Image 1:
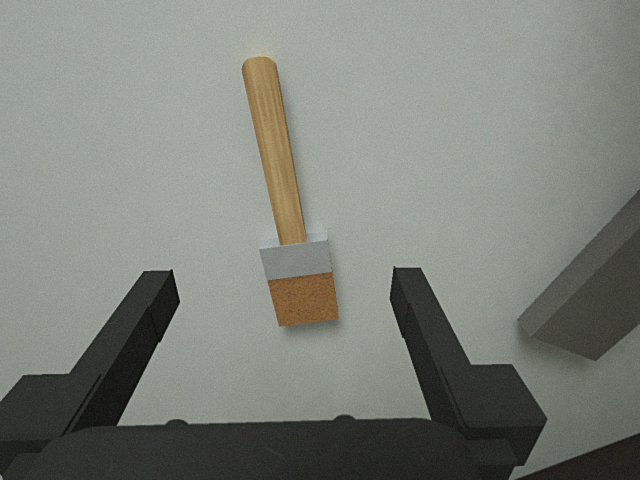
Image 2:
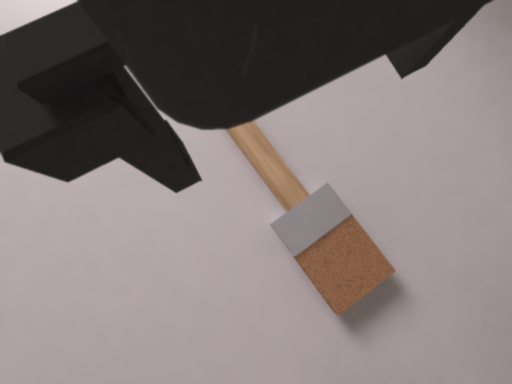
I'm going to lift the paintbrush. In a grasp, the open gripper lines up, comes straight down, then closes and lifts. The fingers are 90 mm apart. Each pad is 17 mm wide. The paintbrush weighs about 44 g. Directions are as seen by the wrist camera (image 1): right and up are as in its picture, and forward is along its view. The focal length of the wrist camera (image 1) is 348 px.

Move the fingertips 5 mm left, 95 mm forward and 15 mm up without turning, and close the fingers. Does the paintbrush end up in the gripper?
Yes

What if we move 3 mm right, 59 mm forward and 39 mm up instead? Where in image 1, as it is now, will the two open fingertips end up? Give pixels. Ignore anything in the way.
[222, 205] and [375, 204]

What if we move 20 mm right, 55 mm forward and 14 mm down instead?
[250, 298] and [405, 295]

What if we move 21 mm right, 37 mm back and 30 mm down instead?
[193, 400] and [480, 393]

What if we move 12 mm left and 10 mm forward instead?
[158, 282] and [359, 280]

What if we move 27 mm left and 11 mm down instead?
[111, 312] and [328, 308]

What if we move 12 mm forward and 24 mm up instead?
[187, 229] and [385, 227]

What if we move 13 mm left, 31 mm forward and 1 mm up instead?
[176, 276] and [353, 274]

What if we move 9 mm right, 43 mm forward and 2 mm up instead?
[226, 271] and [391, 269]
